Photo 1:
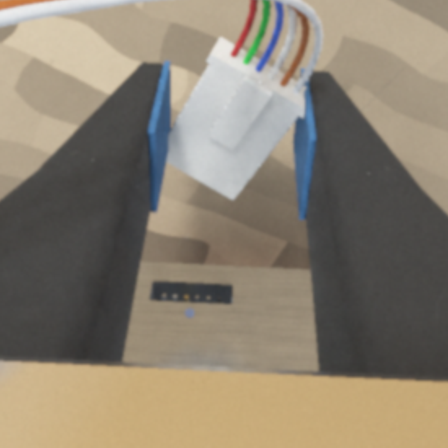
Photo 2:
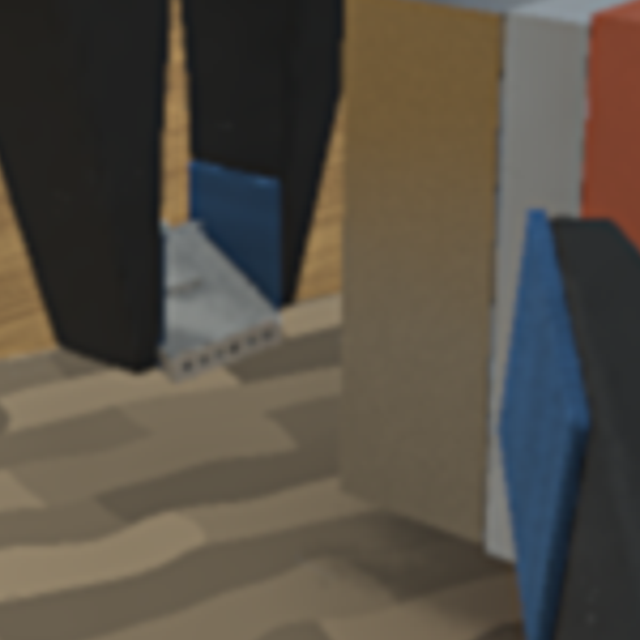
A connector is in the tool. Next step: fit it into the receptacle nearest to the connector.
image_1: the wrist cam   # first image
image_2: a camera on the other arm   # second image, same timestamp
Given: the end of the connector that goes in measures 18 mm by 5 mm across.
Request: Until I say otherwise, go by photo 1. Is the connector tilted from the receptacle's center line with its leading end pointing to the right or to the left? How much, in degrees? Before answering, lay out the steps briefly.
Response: Leading end at [198, 170]
20 mm back along its center line: [240, 108]
If it were straight, that would be at [199, 87]
The difference has a component of 40.7 px to the right
At about 5.43 px/mm, that's 40.7 / 5.43 = 7.5 mm
Its back end leans asin(7.5 / 20) = 22° that way, so its leading end points to the left
So: 22° left

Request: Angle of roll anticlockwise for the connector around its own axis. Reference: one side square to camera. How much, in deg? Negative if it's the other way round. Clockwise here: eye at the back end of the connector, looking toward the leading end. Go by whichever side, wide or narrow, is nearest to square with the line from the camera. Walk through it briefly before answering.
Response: Across its leading end, its midline runs from [159, 148] to [236, 192]
Square to the camera, that would run from [161, 144] to [234, 196]
So it's rolled about 7° anticlockwise
So: +7

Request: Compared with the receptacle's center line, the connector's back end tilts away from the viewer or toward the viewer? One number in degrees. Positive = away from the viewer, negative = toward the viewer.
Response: -12

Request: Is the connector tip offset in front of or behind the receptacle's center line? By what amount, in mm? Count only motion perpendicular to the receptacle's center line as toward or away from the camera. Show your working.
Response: Photo 1: leading end at [198, 170], receptacle at [191, 292]
Photo 2: leading end at [227, 350], receptacle at [414, 391]
Let g be the gap along the axis, d the offset away from photo 1's camera, and s the offset to the right in photo 1
s ≈ 1.0 mm
In photo 1 it looks 23.1 mm out along the axis: 0.63 g + 0.78 d = 23.1
In photo 2 it looks 27.1 mm out along the axis: 0.86 g - 0.21 d - 0.47 s = 27.1
Solving: g = 32.8 mm, d = 3.1 mm
So: 3.1 mm behind

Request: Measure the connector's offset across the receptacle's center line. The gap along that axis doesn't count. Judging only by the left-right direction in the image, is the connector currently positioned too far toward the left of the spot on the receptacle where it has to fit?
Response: No

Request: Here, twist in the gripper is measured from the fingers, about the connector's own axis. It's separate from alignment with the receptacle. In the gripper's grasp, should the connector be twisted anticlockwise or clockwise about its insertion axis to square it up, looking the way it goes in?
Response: Anticlockwise

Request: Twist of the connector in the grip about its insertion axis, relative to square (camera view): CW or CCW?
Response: CW

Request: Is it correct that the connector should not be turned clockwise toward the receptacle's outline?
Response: Yes
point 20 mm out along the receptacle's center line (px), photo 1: [192, 227]
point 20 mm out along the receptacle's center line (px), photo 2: [295, 354]
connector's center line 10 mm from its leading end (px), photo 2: [197, 316]
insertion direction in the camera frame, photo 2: [0.77, 0.19, -0.60]
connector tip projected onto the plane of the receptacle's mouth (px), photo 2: [417, 411]
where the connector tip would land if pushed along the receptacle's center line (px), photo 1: [196, 281]

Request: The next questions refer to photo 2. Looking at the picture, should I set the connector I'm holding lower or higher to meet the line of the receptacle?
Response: higher

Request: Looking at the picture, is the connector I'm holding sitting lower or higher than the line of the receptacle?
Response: lower
